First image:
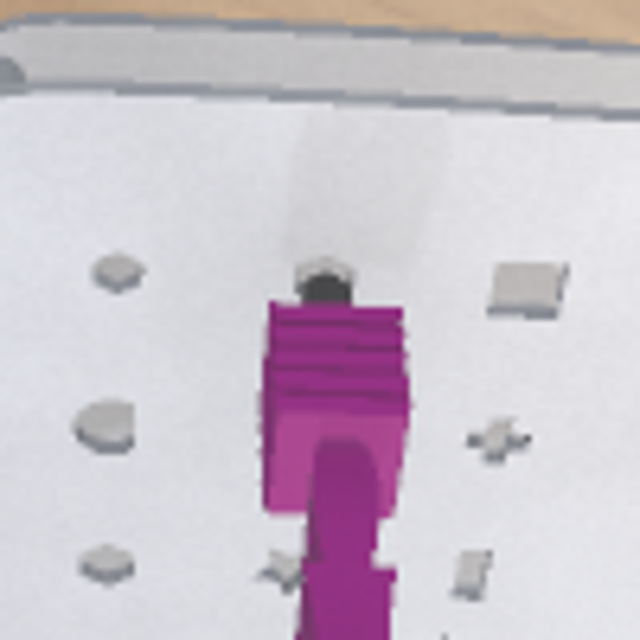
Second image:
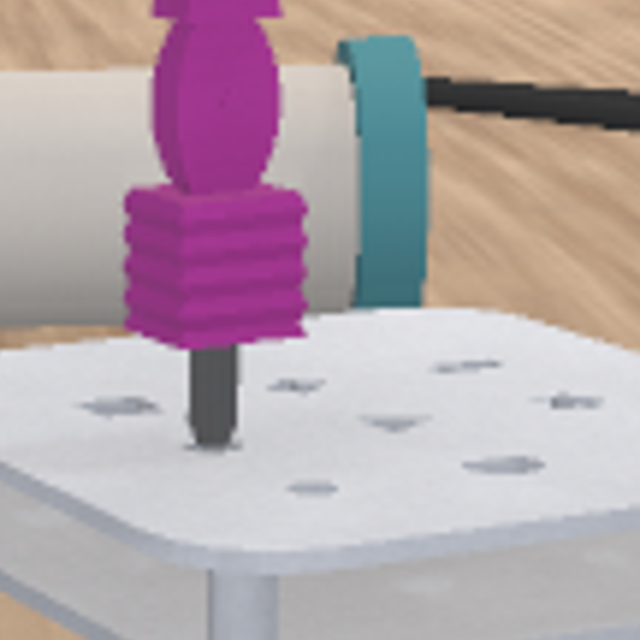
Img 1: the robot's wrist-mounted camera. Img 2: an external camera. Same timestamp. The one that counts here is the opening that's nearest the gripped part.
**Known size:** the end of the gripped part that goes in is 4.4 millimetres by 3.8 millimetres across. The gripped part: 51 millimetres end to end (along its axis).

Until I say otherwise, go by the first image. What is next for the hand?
It's lined up and straight, so slide it straight in.
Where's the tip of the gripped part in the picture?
[325, 283]
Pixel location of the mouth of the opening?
[324, 281]
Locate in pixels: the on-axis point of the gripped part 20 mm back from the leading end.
[336, 464]
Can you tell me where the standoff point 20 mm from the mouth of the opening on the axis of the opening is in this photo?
[335, 461]
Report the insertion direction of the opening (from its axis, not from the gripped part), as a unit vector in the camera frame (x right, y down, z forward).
[-0.08, -0.77, 0.64]
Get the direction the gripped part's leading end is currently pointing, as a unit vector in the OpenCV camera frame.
[-0.08, -0.77, 0.64]
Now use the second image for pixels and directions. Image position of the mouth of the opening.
[212, 445]
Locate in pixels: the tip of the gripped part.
[213, 443]
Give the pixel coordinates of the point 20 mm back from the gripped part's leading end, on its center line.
[214, 192]
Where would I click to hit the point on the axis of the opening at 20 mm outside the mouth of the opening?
[213, 194]
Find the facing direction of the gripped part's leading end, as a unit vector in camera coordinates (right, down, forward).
[0.03, 0.96, 0.27]
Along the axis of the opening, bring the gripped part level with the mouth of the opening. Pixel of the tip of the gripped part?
[213, 445]
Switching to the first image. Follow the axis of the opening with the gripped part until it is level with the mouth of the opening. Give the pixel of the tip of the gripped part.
[325, 282]
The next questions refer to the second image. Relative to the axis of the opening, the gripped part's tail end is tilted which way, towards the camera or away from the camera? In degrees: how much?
0.0°
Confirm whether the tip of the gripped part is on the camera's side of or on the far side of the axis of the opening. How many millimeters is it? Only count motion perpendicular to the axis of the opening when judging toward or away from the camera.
0.1 mm to the far side
